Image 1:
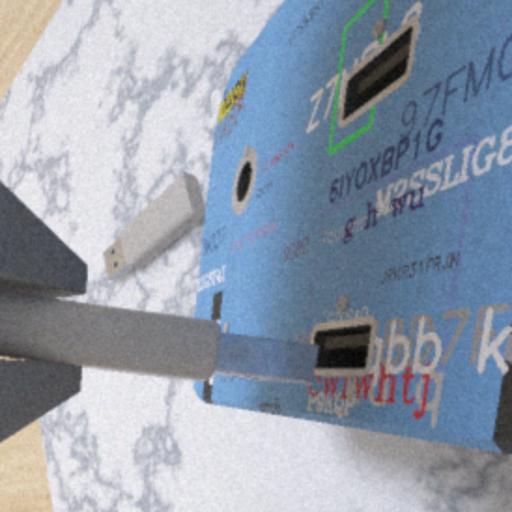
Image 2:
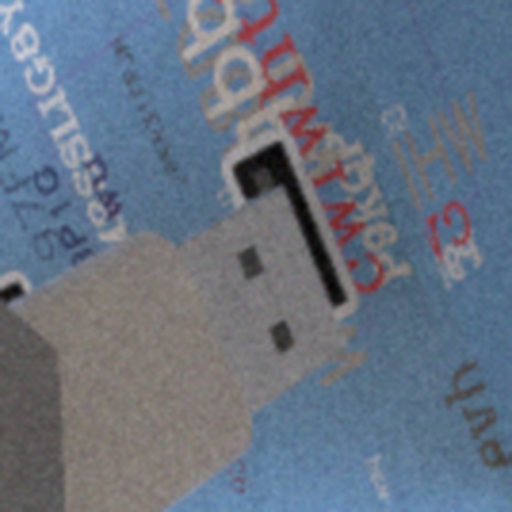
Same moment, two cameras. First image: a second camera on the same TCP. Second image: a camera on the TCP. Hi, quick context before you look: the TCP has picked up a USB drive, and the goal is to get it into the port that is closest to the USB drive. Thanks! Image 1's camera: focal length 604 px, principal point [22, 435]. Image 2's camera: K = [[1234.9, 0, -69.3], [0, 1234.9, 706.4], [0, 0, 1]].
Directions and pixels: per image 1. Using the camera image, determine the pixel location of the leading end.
[292, 365]
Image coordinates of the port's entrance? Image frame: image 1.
[338, 348]
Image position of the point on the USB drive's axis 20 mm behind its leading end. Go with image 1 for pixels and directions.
[134, 344]
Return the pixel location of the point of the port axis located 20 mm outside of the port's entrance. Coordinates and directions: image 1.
[174, 335]
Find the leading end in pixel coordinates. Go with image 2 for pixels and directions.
[293, 276]
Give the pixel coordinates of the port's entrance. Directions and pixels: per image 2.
[289, 233]
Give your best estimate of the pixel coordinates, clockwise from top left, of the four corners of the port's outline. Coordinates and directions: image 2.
[229, 165], [281, 137], [350, 302], [296, 322]
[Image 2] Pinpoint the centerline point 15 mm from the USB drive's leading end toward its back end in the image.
[152, 367]
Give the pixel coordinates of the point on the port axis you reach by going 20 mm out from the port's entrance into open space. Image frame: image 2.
[115, 348]
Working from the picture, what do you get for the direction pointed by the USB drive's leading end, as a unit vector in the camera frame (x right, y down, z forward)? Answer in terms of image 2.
[0.73, -0.54, 0.42]
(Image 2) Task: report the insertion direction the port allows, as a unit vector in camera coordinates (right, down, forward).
[0.70, -0.55, 0.45]
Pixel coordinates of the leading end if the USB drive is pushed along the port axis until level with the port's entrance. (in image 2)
[327, 253]
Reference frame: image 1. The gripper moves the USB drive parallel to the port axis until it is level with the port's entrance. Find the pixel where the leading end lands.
[326, 367]
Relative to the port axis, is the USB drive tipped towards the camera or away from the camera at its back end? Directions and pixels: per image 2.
Away
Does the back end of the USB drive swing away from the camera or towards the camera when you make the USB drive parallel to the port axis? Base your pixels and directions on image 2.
Towards
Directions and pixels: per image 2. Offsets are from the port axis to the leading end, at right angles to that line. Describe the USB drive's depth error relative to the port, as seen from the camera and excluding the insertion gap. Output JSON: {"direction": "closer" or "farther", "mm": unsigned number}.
{"direction": "closer", "mm": 1.9}
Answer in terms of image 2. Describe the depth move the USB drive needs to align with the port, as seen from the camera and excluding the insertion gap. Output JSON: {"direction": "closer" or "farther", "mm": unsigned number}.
{"direction": "farther", "mm": 1.9}
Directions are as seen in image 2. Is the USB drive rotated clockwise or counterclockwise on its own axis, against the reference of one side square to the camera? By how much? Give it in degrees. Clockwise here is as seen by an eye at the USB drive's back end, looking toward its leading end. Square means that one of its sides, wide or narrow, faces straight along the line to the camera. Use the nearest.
9° clockwise
